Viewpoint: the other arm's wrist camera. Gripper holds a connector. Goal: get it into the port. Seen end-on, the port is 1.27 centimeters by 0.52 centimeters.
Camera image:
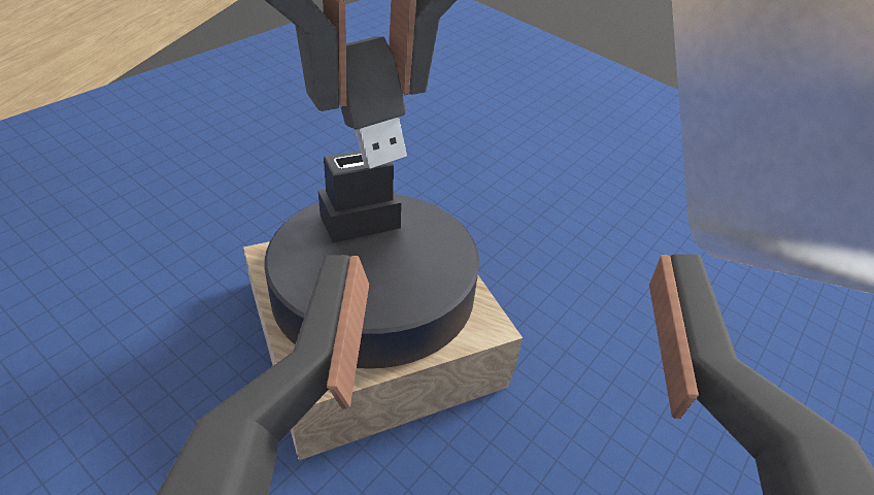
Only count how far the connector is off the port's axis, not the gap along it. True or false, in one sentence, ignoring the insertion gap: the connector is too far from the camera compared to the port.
False, it is not too far from the camera.
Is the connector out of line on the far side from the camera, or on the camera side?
On the camera side, 5.5 mm.
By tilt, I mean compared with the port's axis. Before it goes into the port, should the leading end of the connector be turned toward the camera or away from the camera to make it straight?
away
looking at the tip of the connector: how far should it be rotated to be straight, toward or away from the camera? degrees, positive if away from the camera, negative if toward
+15°
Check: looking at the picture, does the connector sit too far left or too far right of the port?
Too far right
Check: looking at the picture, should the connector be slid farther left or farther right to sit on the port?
Farther left
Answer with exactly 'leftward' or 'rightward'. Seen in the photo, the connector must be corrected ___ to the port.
leftward
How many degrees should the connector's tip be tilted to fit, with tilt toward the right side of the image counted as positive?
-13°
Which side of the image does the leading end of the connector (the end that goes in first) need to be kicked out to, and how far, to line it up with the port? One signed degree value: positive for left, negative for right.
13°
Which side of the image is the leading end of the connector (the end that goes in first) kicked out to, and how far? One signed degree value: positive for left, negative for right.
-13°
